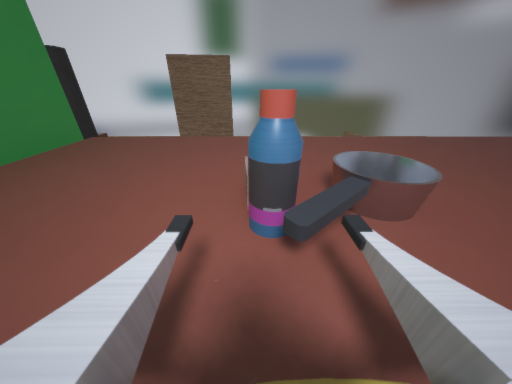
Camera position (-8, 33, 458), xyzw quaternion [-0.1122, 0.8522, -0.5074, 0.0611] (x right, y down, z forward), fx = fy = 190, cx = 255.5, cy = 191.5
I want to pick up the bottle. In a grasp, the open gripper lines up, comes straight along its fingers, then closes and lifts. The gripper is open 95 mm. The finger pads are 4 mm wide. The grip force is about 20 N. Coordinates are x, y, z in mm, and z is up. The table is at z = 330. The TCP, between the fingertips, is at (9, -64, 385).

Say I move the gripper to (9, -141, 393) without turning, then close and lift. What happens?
It's held firmly, and lifts cleanly.
